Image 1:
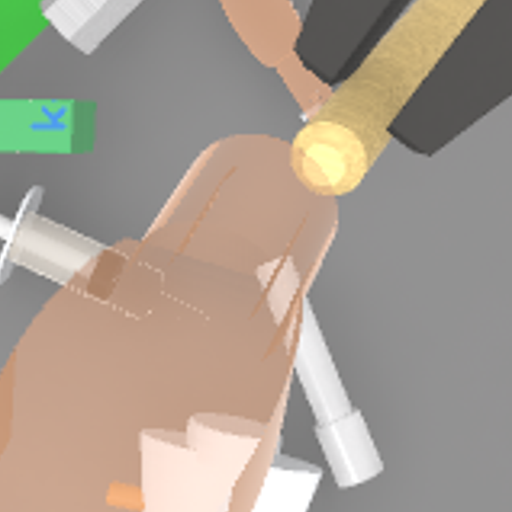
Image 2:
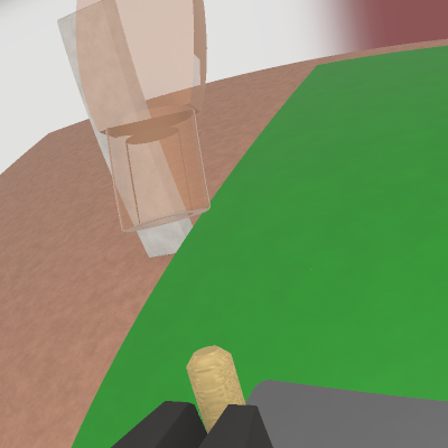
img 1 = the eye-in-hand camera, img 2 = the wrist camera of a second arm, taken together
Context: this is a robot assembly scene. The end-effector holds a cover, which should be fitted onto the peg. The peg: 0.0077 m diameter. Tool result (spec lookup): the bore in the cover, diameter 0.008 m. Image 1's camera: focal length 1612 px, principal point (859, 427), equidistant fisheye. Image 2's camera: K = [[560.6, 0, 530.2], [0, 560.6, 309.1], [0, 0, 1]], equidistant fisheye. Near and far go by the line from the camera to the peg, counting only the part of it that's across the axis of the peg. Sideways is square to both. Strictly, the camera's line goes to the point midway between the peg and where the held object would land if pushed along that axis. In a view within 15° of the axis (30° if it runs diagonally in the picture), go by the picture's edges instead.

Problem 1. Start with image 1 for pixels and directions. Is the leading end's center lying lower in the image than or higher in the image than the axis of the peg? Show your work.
Leading end at (262, 203), peg at (323, 165)
Gap along the axis ≈ 20.9 mm
Pushed straight on, it lands at (333, 117)
Its miss has a component of 47.4 px toward the top of the picture
Scale that way ≈ 9.93 px/mm
Offset = 47.4 / 9.93 = 4.8 mm
Answer: higher
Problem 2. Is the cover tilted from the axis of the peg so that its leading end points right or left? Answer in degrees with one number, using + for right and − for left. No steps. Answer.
0
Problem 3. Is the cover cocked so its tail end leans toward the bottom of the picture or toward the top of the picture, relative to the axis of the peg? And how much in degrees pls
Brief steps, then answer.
Leading end at (262, 203)
30 mm back along its center line: (138, 423)
If it were straight, that would be at (123, 379)
The difference has a component of 47.0 px toward the bottom of the picture
At about 13.29 px/mm, that's 47.0 / 13.29 = 3.5 mm
Its tail end leans asin(3.5 / 30) = 7° that way, so its leading end points toward the top of the picture
Answer: down, 7°
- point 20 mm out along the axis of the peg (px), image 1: (255, 252)
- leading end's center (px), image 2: (166, 220)
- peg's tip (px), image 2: (205, 350)
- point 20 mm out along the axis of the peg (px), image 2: (176, 222)
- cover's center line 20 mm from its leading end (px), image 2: (145, 83)
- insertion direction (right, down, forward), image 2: [0.10, 0.95, 0.30]
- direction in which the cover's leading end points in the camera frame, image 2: [0.18, 0.96, 0.22]
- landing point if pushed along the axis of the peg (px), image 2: (200, 361)
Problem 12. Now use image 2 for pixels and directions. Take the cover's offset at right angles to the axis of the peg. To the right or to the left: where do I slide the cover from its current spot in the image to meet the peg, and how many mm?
To the right, 1.3 mm
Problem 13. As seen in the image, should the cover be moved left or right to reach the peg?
Right
